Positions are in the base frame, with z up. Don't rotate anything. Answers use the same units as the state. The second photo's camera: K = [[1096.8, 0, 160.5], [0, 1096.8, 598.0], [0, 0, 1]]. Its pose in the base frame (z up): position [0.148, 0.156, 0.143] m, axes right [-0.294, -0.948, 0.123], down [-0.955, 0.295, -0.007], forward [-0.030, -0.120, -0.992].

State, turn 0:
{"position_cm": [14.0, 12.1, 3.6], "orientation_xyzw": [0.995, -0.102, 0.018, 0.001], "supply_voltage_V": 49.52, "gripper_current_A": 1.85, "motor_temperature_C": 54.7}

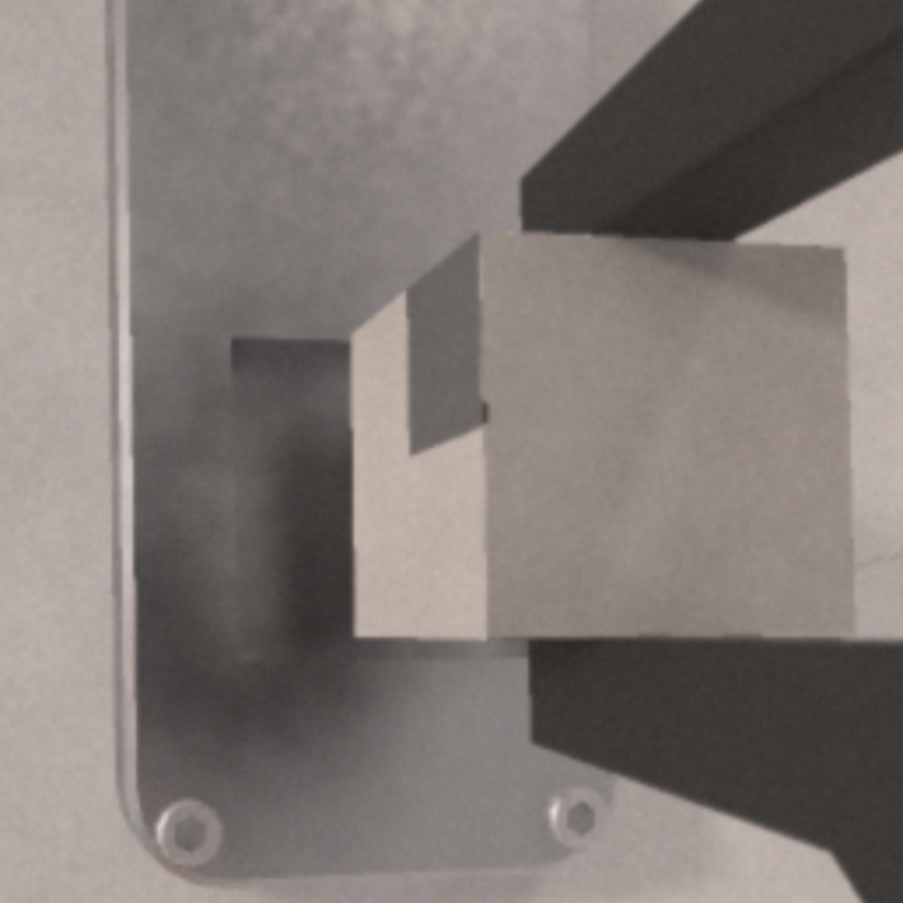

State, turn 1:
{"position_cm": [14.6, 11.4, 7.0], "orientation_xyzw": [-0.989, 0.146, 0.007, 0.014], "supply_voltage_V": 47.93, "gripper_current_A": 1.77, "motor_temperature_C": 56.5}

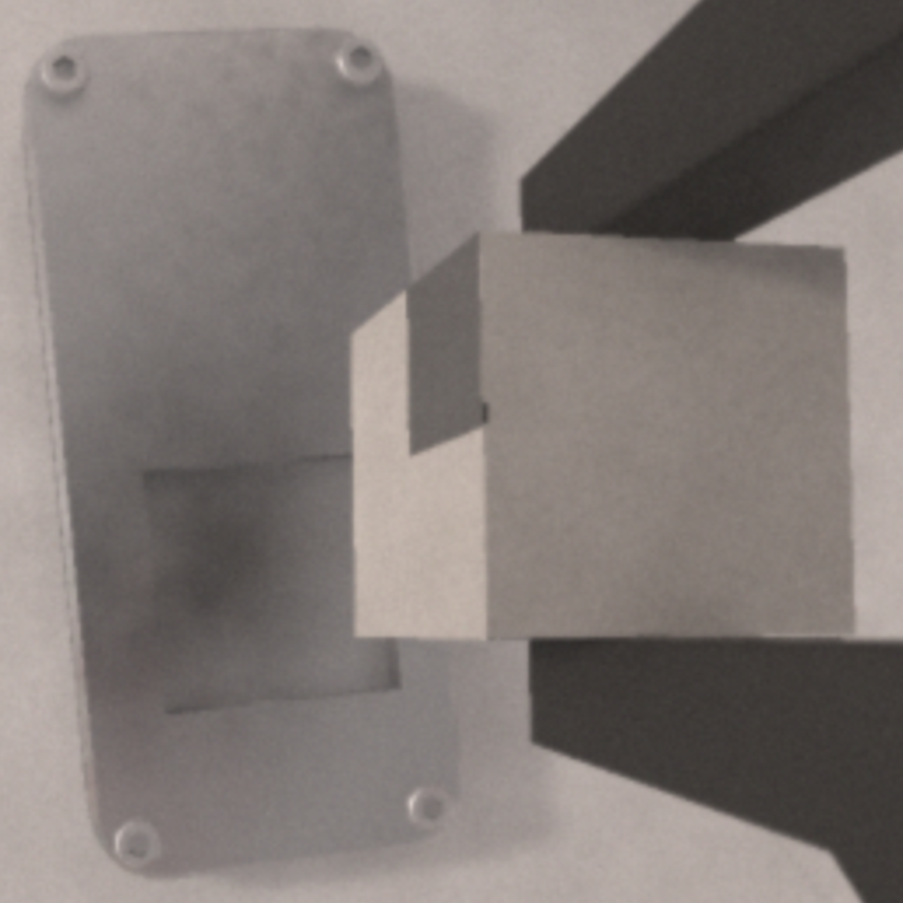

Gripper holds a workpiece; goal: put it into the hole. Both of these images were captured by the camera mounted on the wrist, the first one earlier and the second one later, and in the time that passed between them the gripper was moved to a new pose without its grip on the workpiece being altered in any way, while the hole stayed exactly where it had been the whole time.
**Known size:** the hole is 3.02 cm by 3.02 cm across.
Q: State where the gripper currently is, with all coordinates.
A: [14.6, 11.4, 7.0]
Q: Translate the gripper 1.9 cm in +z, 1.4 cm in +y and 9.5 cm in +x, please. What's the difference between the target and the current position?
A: [9.5, 1.4, 1.9]
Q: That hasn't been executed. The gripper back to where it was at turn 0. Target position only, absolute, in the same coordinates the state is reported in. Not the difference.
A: [14.0, 12.1, 3.6]
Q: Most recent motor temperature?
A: 56.5 C
